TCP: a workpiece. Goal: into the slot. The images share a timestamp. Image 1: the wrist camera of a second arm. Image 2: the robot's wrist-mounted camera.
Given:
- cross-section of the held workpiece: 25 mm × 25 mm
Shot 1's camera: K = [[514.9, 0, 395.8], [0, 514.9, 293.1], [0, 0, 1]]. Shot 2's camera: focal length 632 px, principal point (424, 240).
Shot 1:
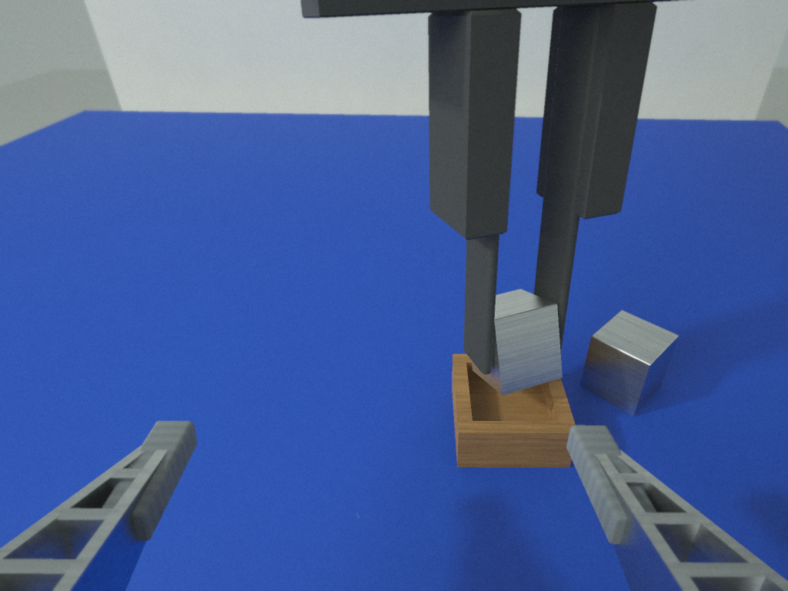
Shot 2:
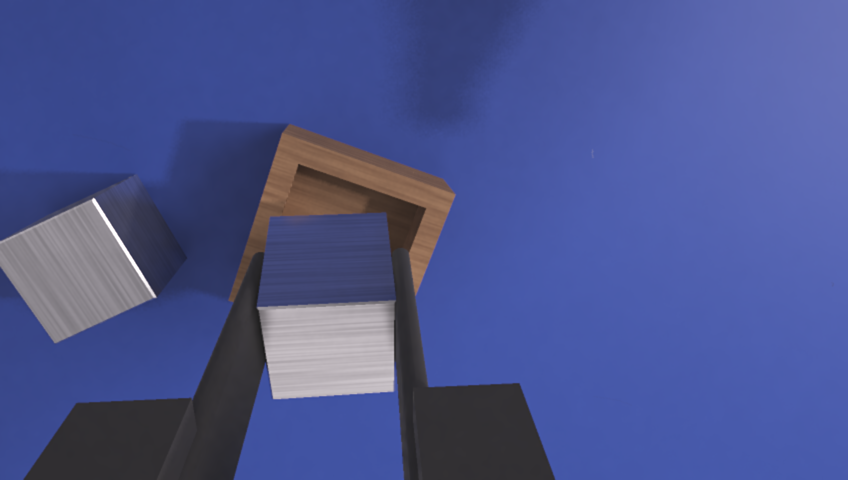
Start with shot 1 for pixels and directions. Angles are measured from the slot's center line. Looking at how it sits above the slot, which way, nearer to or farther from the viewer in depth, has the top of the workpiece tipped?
Away from the viewer
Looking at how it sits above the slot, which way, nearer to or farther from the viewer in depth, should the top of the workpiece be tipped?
Toward the viewer
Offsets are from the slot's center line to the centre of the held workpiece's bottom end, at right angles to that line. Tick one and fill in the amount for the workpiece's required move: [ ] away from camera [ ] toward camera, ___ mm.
Toward camera, 1.7 mm
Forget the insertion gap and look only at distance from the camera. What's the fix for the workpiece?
Move it toward the camera.
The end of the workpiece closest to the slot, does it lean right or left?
It leans right.
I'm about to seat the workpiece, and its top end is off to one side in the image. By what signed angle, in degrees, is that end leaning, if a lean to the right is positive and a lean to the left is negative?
-10.9°
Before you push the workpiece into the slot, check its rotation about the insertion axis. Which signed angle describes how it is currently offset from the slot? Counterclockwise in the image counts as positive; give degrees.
+21.3°
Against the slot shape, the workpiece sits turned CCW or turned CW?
CCW
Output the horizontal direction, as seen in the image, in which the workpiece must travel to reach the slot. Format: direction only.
left
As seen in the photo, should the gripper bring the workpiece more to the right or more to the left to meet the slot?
It should bring it more to the left.
